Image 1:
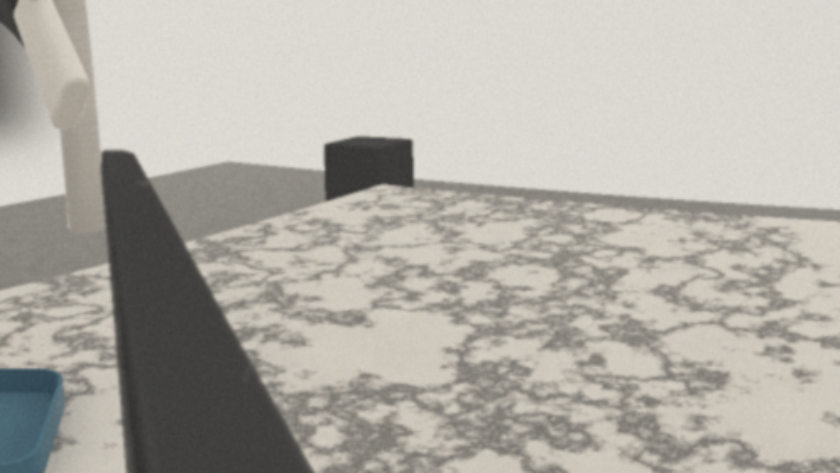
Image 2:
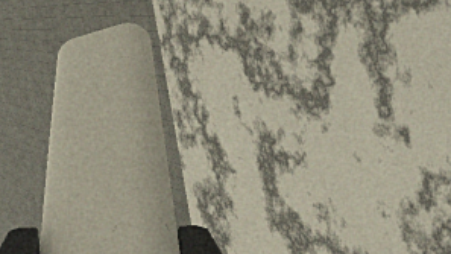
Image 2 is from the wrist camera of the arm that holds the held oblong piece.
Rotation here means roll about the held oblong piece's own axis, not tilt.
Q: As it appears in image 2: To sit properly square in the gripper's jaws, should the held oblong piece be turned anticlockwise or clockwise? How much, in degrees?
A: Clockwise, 18°
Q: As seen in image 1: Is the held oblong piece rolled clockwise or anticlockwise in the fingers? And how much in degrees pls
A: Clockwise, 18°
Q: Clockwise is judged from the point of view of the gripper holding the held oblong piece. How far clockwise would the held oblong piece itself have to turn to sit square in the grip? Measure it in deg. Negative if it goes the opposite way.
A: 18
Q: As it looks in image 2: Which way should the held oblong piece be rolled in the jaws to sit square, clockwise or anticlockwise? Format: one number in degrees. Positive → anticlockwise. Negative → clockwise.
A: -18
